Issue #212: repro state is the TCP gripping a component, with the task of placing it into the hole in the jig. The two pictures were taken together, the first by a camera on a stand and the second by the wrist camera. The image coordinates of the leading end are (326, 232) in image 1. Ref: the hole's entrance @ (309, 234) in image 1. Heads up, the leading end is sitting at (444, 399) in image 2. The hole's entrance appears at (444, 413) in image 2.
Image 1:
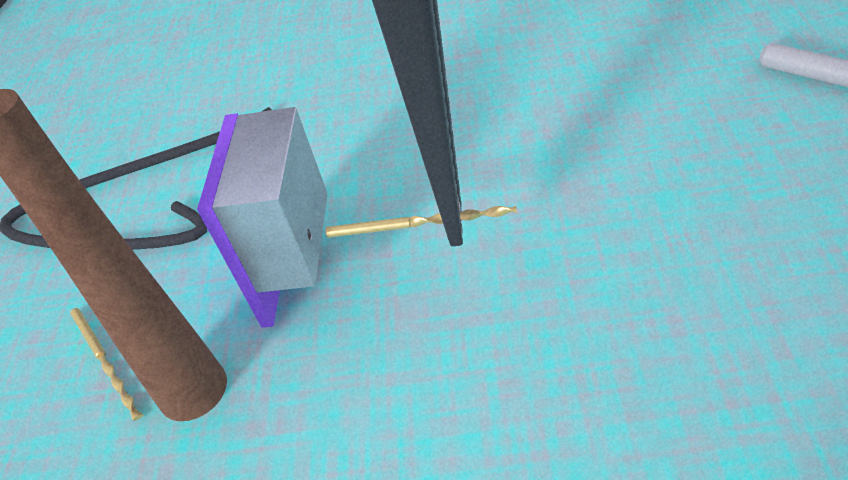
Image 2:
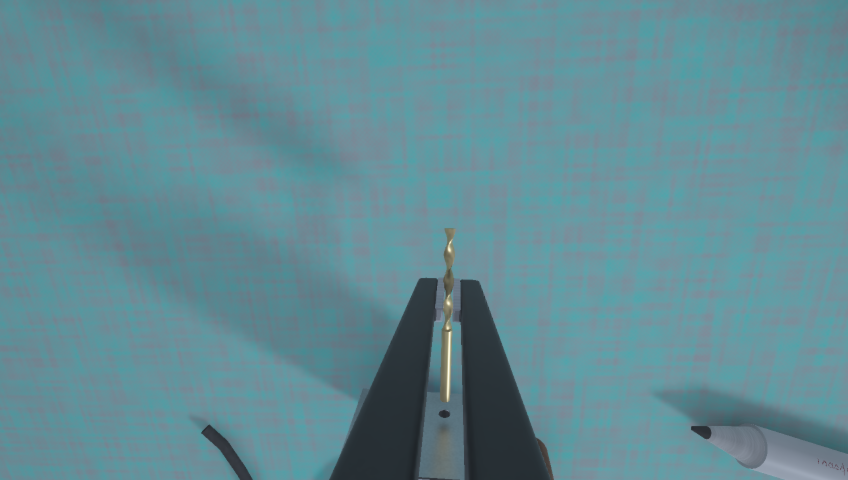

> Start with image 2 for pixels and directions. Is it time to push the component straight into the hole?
Yes. It's lined up and straight, so slide it straight in.
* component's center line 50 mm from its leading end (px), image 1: (476, 214)
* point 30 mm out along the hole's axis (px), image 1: (397, 223)
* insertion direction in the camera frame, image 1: [-0.98, 0.11, 0.13]
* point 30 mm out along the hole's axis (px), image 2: (447, 339)
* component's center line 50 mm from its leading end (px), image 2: (448, 267)
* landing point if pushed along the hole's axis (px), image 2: (444, 413)
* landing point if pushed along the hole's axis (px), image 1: (309, 234)

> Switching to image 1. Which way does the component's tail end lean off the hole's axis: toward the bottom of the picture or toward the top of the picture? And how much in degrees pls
0°
